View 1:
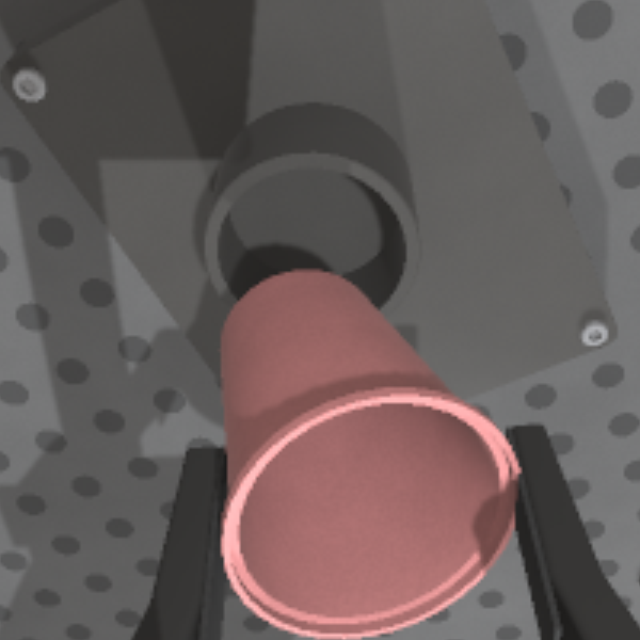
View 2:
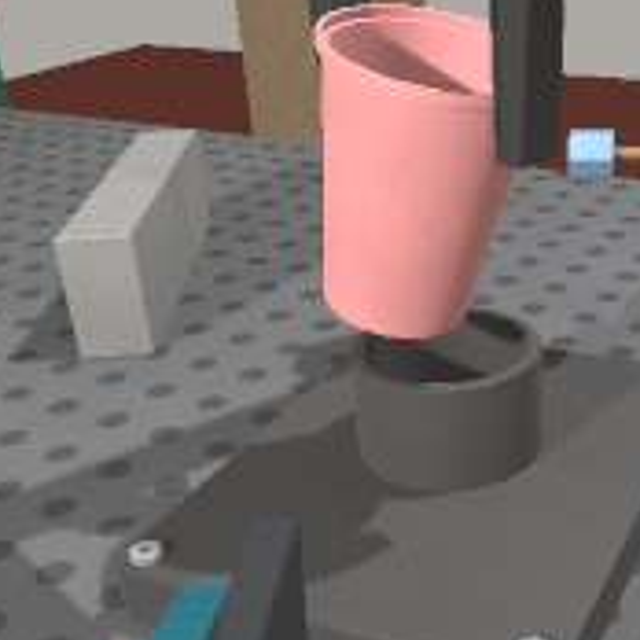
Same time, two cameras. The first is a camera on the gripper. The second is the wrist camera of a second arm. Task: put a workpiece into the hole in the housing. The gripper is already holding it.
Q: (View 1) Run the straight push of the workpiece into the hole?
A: Not yet. Tilt the workpiece's back end 14 degrees left and 6 degrees away from the camera, pivoting on its tip. Shift the workpiece 11 mm toward the camera. Then slide it straight in.

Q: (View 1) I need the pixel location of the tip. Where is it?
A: (299, 342)

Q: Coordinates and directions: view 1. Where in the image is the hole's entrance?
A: (312, 255)

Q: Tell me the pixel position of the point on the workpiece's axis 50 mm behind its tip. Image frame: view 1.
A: (371, 511)

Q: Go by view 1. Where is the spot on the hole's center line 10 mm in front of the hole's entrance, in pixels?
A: (310, 282)

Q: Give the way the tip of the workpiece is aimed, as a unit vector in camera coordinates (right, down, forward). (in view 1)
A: [-0.25, -0.50, 0.83]

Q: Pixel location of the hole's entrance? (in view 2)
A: (446, 344)

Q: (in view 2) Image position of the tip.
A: (396, 297)

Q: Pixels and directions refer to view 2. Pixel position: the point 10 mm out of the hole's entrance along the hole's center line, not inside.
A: (444, 302)

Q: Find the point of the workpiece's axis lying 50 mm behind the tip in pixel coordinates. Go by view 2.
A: (434, 65)

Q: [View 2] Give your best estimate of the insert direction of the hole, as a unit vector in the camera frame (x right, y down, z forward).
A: [0.04, 0.88, 0.47]

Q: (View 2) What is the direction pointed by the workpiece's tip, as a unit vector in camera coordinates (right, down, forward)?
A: [-0.18, 0.80, 0.57]

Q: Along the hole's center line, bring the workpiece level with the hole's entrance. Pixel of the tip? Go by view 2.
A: (400, 356)

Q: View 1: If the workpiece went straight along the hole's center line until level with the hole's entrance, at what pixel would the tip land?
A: (302, 302)
